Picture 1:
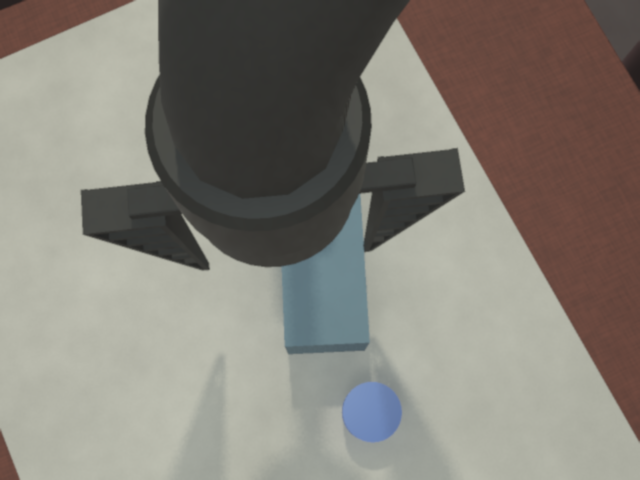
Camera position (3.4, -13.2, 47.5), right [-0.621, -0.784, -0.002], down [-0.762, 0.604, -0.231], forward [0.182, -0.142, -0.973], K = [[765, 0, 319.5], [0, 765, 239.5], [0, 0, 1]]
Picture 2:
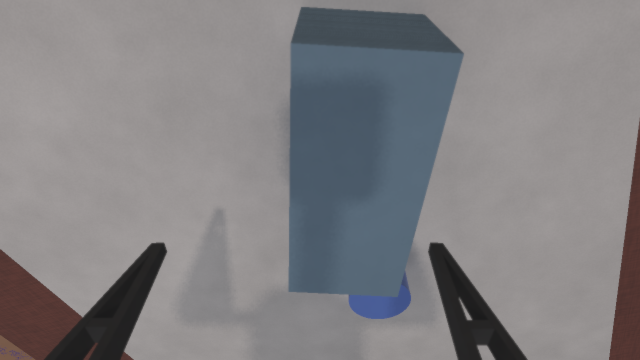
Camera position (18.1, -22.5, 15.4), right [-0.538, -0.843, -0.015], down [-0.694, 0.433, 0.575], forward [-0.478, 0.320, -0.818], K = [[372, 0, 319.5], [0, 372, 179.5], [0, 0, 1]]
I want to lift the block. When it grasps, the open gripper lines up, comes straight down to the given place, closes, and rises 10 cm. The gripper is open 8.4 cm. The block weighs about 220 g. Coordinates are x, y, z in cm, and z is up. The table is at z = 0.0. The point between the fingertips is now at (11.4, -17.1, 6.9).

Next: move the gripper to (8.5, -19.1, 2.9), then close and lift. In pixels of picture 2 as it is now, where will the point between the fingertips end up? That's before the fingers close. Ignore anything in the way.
(378, 203)

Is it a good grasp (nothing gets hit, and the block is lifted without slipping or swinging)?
Yes

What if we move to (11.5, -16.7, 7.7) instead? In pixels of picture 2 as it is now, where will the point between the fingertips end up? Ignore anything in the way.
(280, 268)

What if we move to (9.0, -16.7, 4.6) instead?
(325, 245)
